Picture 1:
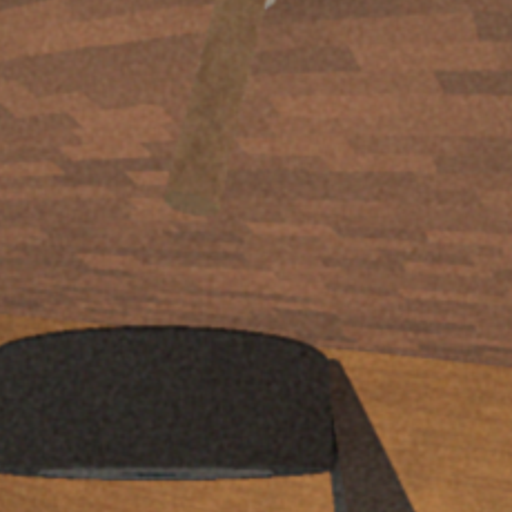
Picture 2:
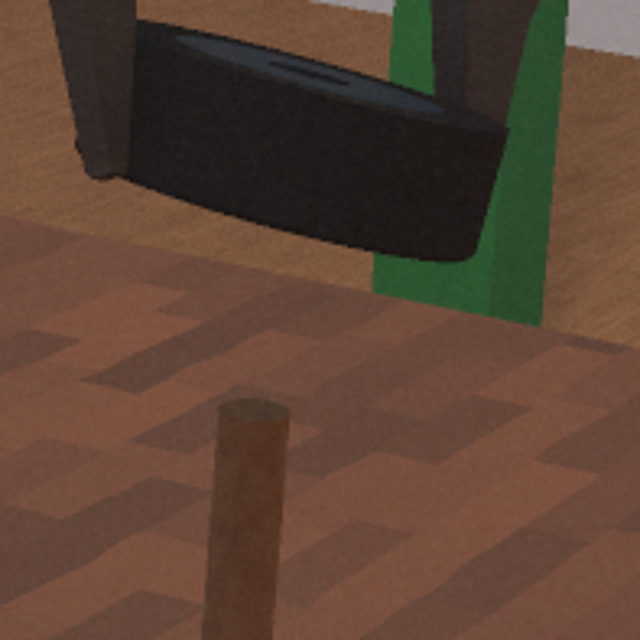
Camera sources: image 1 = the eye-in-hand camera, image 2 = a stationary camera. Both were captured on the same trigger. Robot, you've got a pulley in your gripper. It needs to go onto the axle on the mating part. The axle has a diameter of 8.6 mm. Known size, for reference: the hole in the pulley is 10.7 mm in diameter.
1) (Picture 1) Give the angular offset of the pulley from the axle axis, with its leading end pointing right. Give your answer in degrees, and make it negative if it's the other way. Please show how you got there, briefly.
Leading end at (155, 363)
10 mm back along its center line: (155, 432)
If it were straight, that would be at (139, 431)
The difference has a component of 16.6 px right
At about 7.08 px/mm, that's 16.6 / 7.08 = 2.3 mm
Its back end leans asin(2.3 / 10) = 13° that way, so its leading end points left
Answer: -13

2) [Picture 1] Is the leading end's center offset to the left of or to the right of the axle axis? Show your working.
Leading end at (155, 363), axle at (190, 204)
Gap along the axis ≈ 25.1 mm
Pushed straight on, it lands at (194, 204)
Its miss has a component of 4.3 px right
Scale that way ≈ 6.6 px/mm
Offset = 4.3 / 6.6 = 0.7 mm
Answer: Right
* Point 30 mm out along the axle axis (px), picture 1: (143, 395)
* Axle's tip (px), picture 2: (254, 409)
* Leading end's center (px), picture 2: (273, 203)
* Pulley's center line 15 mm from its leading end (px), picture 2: (307, 80)
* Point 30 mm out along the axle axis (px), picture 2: (273, 163)
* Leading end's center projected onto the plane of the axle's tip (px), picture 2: (258, 408)

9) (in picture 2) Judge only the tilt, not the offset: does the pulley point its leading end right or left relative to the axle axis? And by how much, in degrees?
Left, 11°

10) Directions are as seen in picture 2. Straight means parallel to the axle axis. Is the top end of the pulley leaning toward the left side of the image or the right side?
Right side

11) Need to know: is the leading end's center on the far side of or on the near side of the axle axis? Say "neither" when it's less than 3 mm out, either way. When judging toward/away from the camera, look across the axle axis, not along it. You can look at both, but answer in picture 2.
neither
